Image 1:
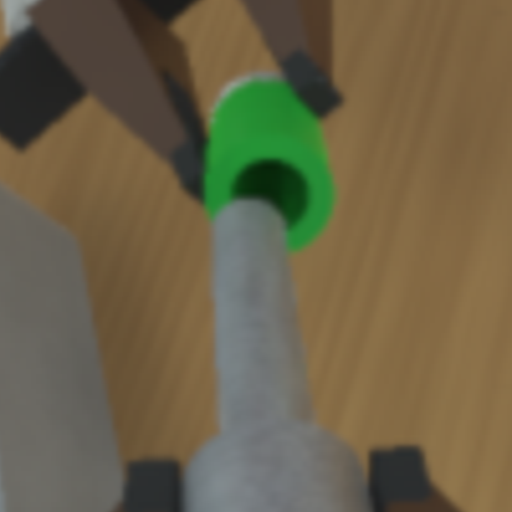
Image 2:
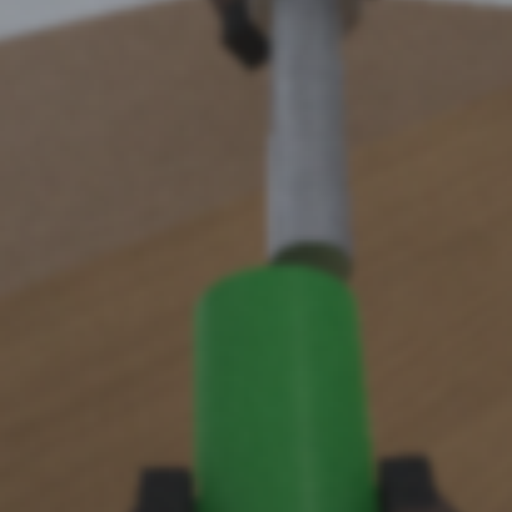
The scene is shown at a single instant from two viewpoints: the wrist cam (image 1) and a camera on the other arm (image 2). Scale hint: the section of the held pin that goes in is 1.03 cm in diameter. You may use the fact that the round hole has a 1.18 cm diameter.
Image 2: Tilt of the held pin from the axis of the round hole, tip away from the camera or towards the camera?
towards

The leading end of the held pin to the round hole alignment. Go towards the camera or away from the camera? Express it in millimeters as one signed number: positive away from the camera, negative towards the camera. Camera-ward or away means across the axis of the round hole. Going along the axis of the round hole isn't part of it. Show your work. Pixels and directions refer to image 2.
Image 2: tip at (310, 270), round hole at (276, 315)
Image 1: tip at (248, 231), round hole at (269, 197)
Let g be the gap along the axis, d the offset away from image 2's camera, and s the offset to the right in image 2
s ≈ 4.3 mm
In image 2 it looks 5.1 mm out along the axis: 0.82 g - 0.57 d + 0.01 s = 5.1
In image 1 it looks 4.7 mm out along the axis: 0.34 g + 0.77 d + 0.54 s = 4.7
Solving: g = 6.4 mm, d = 0.3 mm
Final answer: -0.3

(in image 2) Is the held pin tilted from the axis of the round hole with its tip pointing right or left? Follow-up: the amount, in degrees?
left, 2°

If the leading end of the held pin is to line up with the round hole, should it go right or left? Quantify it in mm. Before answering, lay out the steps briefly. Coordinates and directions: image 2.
Tip at (310, 270), round hole at (276, 315)
Gap along the axis ≈ 6.3 mm
Pushed straight in, it lands at (313, 314)
Its miss has a component of 37.0 px right
Scale that way ≈ 8.66 px/mm
Offset = 37.0 / 8.66 = 4.3 mm
Final answer: left, 4.3 mm

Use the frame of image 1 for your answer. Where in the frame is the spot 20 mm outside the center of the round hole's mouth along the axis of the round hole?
(273, 250)

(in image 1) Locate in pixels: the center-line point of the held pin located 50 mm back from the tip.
(270, 456)

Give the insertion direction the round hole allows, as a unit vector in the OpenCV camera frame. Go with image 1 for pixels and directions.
[-0.10, -0.27, 0.96]

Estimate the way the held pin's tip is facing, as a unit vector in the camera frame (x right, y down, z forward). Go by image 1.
[-0.13, -0.36, 0.92]

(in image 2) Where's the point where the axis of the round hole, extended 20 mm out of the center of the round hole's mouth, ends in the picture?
(270, 183)

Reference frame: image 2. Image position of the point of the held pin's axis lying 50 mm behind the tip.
(305, 24)

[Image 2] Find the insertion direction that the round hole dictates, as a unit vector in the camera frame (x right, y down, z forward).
[0.09, 0.72, -0.68]

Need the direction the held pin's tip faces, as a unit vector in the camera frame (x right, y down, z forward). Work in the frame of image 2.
[0.05, 0.65, -0.76]

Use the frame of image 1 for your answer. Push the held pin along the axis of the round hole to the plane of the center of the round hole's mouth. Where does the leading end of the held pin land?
(248, 215)
